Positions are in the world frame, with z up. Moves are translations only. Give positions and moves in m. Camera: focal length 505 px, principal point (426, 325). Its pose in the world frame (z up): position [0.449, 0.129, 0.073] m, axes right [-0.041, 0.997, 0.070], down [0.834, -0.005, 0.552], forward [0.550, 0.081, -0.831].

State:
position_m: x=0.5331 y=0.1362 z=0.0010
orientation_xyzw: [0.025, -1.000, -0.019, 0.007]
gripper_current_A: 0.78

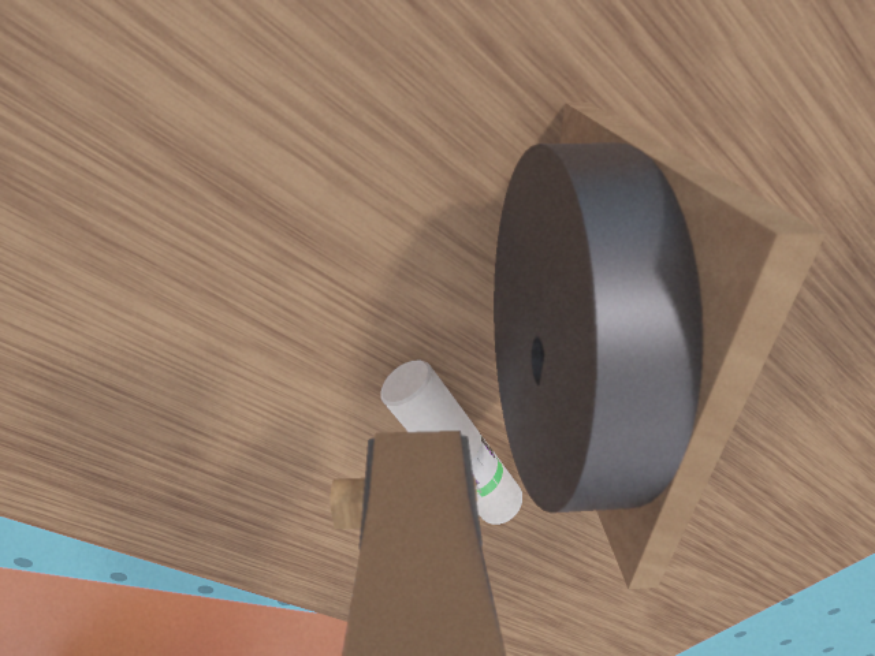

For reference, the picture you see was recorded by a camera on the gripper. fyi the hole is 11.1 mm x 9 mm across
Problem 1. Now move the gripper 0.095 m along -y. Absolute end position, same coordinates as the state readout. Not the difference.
x=0.5331 y=0.0412 z=0.0010

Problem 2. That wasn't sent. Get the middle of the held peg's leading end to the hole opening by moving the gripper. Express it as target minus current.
x=-0.0159 y=0.0163 z=-0.0240
